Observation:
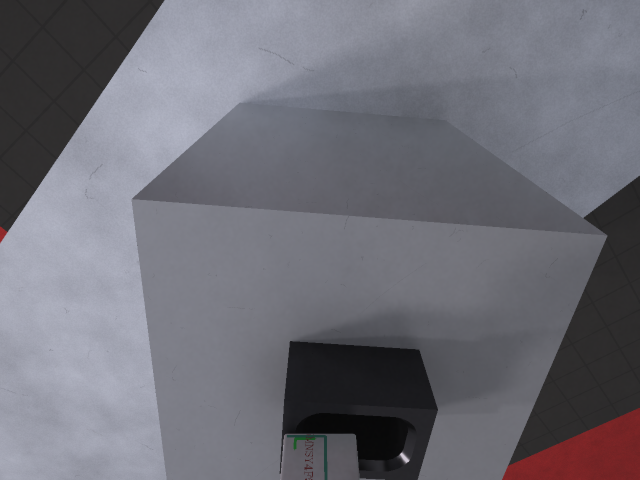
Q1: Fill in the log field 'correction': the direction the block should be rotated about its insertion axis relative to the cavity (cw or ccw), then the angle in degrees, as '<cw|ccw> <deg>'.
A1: cw 5
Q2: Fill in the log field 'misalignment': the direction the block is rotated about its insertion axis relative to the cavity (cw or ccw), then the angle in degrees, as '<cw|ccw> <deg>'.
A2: ccw 5
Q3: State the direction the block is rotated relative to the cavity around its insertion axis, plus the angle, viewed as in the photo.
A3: counterclockwise, 5°
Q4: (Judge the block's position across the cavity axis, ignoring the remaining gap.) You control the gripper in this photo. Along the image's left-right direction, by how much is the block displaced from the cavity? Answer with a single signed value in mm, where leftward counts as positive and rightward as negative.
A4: +7 mm
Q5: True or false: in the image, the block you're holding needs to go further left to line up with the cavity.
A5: False
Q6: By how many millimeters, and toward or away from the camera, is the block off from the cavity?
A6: 1 mm toward the camera.
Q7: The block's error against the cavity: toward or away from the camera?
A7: Toward
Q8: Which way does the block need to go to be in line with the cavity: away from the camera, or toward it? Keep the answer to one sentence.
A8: It needs to go away from the camera.
